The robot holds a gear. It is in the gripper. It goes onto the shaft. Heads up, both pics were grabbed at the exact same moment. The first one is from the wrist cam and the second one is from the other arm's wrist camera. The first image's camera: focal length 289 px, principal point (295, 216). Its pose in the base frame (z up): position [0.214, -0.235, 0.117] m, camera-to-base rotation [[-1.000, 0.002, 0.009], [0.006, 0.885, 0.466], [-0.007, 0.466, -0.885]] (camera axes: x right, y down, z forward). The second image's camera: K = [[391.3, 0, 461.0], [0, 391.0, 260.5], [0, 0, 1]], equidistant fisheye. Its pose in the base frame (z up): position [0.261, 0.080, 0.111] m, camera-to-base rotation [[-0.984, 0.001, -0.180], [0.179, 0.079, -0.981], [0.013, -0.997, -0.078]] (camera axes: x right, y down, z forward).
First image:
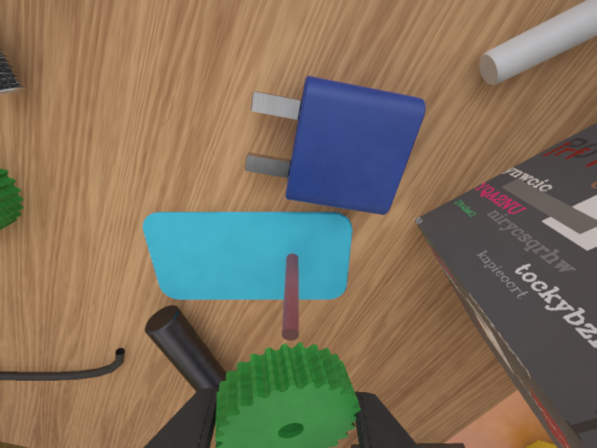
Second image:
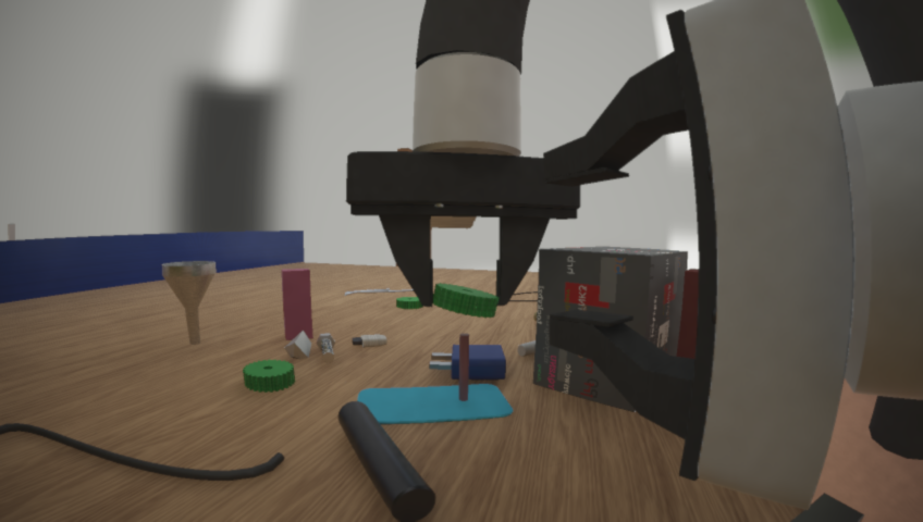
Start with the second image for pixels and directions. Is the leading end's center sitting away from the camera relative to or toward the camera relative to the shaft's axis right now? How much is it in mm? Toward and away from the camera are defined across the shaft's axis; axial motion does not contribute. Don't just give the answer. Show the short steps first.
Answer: The second image: leading end at (463, 309), shaft at (464, 334)
The first image: leading end at (283, 388), shaft at (290, 334)
Let g be the gap along the axis, d the offset away from the second image's camera, and s the offset to the right in the second image
s ≈ -1.0 mm
In the second image it looks 15.3 mm out along the axis: 0.96 g + 0.26 d = 15.3
In the first image it looks 15.0 mm out along the axis: 0.77 g - 0.64 d + 0.1 s = 15.0
Solving: g = 16.8 mm, d = -3.3 mm
Answer: toward, 3.3 mm

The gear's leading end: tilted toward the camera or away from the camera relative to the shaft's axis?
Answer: toward

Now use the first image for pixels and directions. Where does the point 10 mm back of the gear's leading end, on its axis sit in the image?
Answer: (289, 424)

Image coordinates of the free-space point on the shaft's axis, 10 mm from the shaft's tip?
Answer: (289, 360)

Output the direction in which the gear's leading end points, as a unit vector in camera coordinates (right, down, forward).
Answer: [-0.20, -0.45, 0.87]

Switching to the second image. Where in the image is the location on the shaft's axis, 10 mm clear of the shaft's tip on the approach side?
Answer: (464, 318)

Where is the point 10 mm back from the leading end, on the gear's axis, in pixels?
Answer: (466, 293)

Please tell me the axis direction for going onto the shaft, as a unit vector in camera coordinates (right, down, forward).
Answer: [-0.01, 1.00, 0.08]

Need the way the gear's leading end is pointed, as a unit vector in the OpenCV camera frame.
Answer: [-0.21, 0.98, 0.04]

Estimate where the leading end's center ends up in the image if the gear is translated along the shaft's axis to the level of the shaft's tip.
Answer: (462, 335)

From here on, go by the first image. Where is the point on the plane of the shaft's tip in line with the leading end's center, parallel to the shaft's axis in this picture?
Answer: (285, 341)
